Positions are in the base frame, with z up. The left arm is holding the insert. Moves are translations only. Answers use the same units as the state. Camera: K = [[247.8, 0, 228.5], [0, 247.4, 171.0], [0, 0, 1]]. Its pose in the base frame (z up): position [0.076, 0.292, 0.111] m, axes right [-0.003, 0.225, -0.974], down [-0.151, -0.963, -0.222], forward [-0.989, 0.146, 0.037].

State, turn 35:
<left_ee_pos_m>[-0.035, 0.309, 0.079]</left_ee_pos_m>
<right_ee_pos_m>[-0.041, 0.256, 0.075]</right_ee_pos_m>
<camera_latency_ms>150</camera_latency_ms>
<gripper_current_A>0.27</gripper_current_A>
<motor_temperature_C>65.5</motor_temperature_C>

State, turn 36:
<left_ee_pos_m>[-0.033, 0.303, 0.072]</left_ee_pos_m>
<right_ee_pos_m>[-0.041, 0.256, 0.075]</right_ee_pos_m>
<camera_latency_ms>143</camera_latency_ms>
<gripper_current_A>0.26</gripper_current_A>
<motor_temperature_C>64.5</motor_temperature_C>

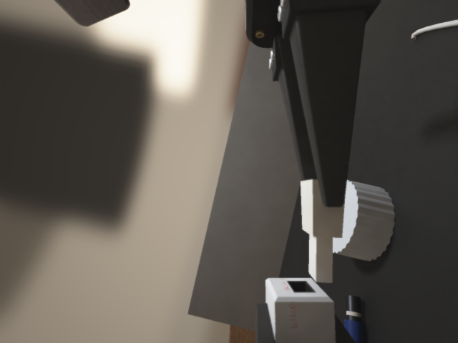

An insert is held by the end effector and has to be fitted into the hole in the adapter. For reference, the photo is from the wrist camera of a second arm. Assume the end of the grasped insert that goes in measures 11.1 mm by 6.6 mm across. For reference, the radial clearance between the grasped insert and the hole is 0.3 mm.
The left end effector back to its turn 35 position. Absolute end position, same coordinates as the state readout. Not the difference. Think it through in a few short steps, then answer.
Now at [-0.033, 0.303, 0.072]
Move by [-0.002, 0.006, 0.007]
x: -0.033 - 0.002 = -0.035
y: 0.303 + 0.006 = 0.309
z: 0.072 + 0.007 = 0.079
Answer: [-0.035, 0.309, 0.079]

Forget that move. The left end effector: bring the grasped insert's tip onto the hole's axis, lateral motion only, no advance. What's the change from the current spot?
[0.004, -0.002, 0.009]
